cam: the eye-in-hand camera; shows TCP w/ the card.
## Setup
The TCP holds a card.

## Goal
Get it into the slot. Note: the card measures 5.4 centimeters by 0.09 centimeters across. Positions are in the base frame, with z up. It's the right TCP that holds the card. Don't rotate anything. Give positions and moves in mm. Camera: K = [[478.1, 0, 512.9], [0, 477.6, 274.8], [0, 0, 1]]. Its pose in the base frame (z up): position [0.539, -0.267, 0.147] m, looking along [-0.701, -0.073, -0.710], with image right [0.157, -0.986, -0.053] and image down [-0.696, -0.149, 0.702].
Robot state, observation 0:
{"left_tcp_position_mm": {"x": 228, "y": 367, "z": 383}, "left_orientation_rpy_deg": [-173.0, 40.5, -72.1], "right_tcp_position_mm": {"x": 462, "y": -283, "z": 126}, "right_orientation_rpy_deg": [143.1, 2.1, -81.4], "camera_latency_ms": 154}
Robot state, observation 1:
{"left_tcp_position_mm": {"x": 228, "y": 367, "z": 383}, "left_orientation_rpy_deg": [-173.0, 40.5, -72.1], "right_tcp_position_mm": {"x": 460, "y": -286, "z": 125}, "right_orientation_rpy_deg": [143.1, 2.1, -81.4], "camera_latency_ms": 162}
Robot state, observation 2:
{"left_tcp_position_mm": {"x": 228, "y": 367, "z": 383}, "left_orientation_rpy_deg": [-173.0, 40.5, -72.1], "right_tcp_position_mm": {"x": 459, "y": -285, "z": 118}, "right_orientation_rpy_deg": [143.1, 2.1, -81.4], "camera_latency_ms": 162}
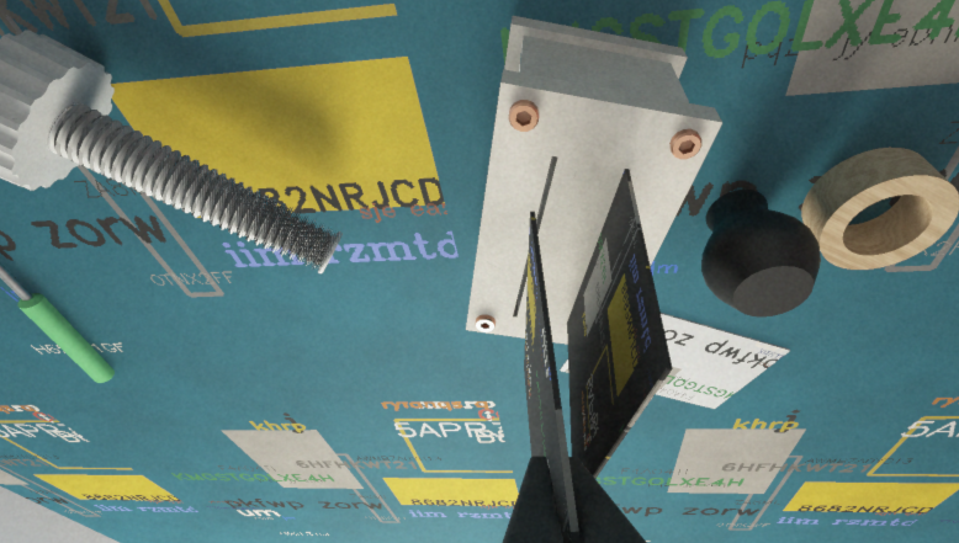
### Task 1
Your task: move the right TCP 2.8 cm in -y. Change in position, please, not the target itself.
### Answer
{"x": 0, "y": -28, "z": 0}
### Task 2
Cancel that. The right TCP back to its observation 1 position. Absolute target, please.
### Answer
{"x": 460, "y": -286, "z": 125}
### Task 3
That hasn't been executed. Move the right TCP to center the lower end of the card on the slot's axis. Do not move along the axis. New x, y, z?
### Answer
{"x": 458, "y": -285, "z": 118}
